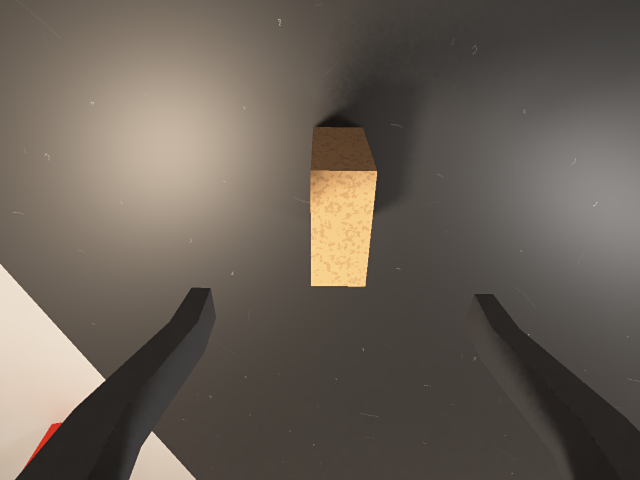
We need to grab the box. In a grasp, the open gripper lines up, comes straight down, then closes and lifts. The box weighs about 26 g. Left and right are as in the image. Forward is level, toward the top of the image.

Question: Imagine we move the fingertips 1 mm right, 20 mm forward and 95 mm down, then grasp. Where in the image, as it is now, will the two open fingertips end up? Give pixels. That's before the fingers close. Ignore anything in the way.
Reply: [253, 152] and [419, 156]

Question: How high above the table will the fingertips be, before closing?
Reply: 14 mm

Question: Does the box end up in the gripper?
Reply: Yes.

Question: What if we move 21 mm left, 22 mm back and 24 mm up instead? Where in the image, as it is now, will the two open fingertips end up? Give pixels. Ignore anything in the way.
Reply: [142, 404] and [414, 408]

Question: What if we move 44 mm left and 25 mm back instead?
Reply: [110, 350] and [341, 354]

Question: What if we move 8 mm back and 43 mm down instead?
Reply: [239, 251] and [433, 256]

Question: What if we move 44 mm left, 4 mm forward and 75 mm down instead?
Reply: [161, 195] and [335, 199]

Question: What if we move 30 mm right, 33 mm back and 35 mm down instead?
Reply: [305, 303] and [490, 306]

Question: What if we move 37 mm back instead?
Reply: [228, 370] and [448, 374]

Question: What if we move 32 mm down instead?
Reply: [232, 249] and [443, 254]

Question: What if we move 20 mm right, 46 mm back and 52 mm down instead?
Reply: [288, 299] and [453, 302]
